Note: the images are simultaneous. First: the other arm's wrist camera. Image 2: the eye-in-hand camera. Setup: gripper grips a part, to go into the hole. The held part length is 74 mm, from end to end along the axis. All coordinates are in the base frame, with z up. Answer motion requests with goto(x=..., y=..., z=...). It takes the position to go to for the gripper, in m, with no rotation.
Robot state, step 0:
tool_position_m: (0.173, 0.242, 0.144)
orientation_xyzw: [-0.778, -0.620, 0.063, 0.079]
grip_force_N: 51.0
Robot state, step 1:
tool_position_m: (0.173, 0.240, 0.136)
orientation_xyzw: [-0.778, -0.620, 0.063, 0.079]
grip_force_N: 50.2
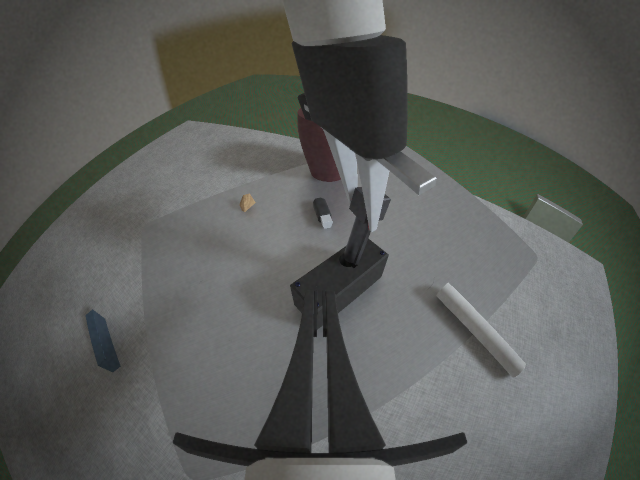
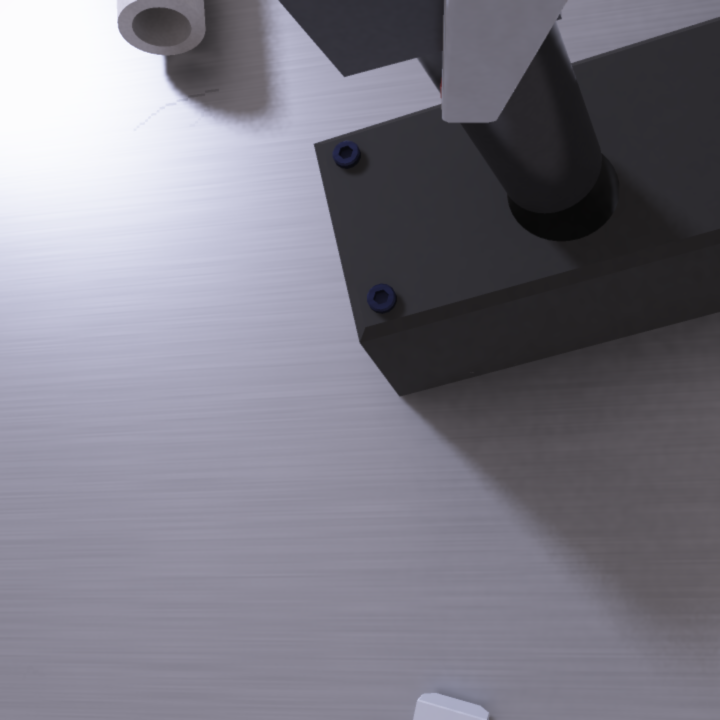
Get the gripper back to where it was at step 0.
goto(x=0.173, y=0.242, z=0.144)

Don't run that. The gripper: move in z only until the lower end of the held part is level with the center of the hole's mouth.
goto(x=0.173, y=0.240, z=0.131)
